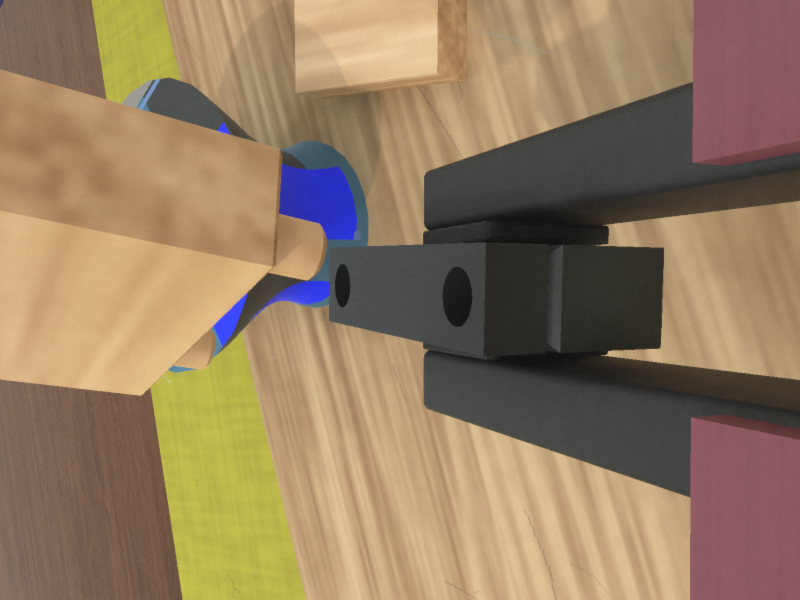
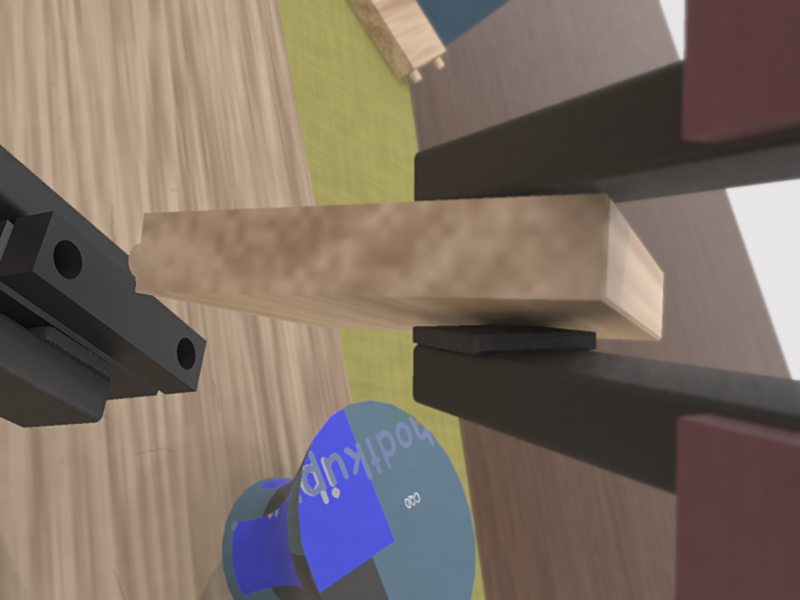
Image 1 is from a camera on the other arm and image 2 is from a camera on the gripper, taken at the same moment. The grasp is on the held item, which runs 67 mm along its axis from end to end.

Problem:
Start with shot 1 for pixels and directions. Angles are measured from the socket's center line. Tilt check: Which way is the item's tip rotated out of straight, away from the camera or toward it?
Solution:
The tip is rotated 3° away from the camera.
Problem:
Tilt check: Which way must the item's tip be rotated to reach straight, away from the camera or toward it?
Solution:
The tip must be rotated 3° toward the camera.
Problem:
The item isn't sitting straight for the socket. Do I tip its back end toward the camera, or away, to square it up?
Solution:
Away
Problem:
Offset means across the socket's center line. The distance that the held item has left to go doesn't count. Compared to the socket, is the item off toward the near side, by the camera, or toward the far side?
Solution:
Toward the near side, 3.0 mm.
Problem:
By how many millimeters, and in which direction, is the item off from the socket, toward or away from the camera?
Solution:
3.0 mm toward the camera
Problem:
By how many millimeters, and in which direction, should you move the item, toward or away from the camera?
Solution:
3.0 mm away from the camera
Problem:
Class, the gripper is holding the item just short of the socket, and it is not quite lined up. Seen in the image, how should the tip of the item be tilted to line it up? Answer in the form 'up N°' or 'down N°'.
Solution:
up 10°
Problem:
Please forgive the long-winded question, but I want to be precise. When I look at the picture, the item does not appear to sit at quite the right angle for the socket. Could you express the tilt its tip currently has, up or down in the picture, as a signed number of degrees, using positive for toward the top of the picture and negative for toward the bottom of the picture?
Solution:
-10°
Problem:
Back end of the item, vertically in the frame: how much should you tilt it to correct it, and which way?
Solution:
10°, down
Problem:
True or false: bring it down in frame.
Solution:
False
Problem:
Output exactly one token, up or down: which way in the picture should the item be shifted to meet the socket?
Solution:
up
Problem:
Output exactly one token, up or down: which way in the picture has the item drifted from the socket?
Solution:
down
